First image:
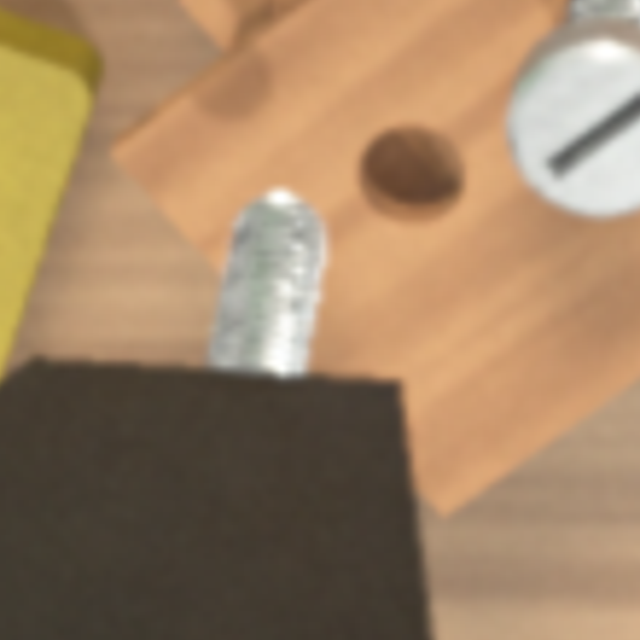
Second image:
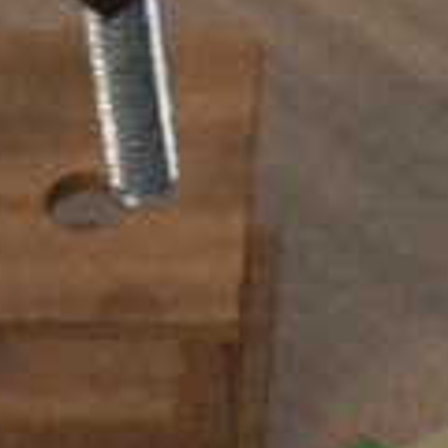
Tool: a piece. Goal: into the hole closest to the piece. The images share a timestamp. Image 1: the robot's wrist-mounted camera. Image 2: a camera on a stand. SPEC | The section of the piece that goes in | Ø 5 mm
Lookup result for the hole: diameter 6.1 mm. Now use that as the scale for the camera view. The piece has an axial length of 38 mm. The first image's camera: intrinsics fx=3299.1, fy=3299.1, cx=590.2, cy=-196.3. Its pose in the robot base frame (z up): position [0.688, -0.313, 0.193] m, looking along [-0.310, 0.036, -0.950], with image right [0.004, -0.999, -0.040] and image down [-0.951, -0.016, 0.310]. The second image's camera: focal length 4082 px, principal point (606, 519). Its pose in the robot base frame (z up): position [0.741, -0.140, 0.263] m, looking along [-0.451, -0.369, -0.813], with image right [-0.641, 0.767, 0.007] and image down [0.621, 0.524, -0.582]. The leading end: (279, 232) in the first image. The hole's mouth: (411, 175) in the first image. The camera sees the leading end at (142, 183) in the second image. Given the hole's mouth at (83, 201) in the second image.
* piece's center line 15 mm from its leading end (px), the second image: (122, 36)
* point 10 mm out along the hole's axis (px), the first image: (394, 254)
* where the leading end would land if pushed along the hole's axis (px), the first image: (295, 180)
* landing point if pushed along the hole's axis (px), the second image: (150, 241)
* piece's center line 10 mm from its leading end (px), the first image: (263, 324)
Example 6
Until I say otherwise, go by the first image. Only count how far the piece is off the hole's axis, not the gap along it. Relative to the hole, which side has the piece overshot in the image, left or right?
Left
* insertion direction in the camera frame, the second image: [-0.01, 0.58, 0.81]
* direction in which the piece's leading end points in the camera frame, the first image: [-0.01, -0.34, 0.94]
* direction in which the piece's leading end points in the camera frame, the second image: [0.01, 0.63, 0.78]
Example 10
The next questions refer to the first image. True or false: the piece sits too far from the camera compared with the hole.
True
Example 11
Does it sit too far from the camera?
Yes.
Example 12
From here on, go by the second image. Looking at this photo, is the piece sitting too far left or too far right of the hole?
It's sitting too far right.
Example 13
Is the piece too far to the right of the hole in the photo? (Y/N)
Y
